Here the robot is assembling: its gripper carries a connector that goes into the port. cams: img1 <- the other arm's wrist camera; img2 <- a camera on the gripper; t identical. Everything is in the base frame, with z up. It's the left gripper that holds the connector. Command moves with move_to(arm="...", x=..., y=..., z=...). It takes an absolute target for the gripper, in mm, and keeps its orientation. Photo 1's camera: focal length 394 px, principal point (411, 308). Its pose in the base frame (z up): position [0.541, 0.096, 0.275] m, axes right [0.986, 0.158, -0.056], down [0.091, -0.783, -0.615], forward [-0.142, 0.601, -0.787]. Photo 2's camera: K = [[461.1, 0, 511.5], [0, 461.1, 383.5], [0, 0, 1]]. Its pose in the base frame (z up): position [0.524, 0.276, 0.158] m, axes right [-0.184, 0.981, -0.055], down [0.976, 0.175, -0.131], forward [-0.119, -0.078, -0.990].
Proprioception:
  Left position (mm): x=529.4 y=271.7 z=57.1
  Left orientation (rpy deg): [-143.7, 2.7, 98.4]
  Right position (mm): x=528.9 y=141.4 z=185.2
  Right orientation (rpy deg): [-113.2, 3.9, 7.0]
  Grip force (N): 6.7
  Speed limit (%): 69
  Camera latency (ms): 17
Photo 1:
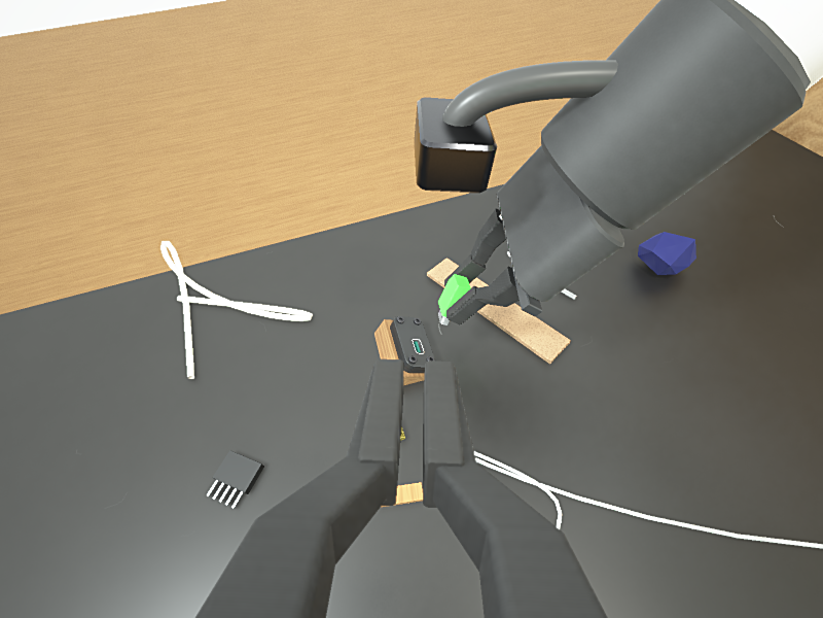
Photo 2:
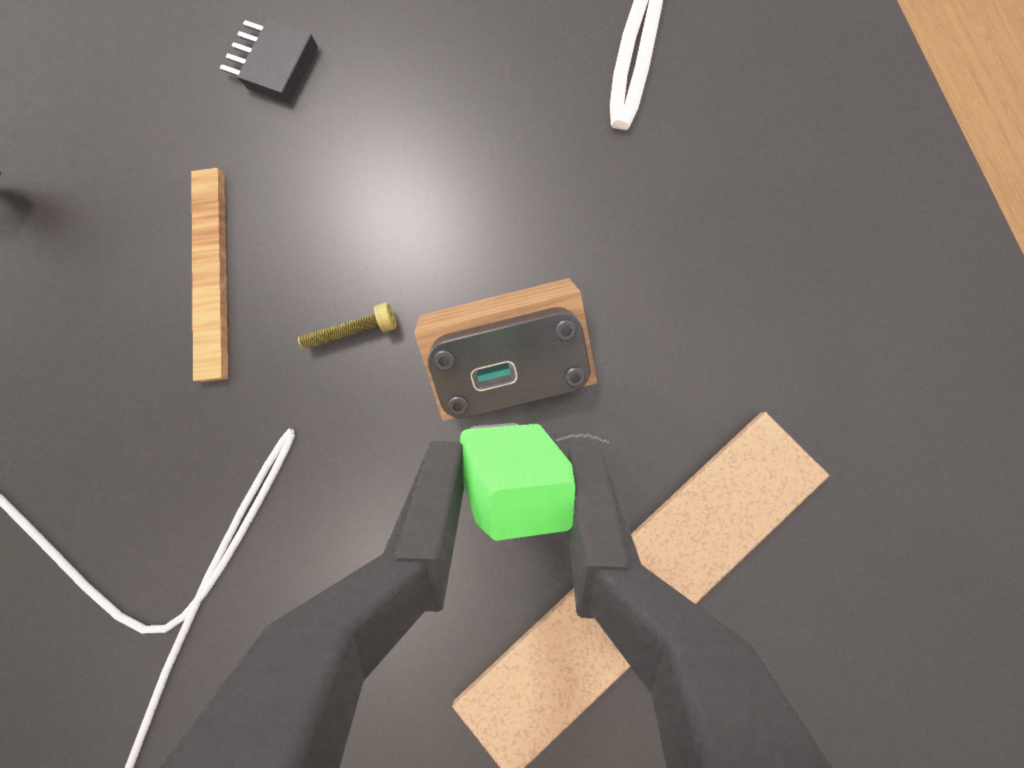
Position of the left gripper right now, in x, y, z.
x=529.4 y=271.7 z=57.1
